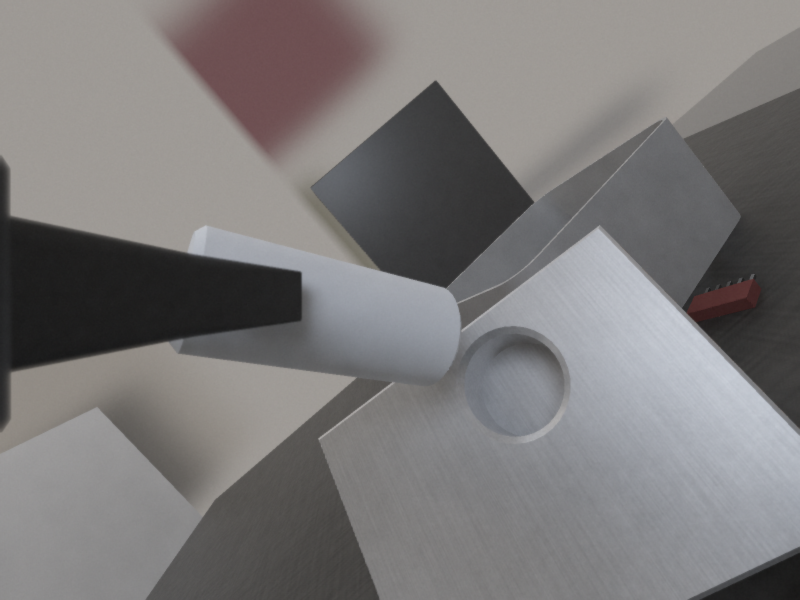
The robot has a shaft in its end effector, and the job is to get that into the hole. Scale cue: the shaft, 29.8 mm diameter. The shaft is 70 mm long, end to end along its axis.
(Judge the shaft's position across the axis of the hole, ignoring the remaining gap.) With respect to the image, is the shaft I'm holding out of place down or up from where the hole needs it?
up
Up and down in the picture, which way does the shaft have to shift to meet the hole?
Down
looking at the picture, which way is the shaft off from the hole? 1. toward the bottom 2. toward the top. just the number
2
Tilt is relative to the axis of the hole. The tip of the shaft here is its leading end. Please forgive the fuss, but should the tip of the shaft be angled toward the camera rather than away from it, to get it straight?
No
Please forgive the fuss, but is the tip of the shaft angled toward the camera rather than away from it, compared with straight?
Yes
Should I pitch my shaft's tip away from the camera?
Yes.
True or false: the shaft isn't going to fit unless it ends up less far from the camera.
True
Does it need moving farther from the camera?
No.
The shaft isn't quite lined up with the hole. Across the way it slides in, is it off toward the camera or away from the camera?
away
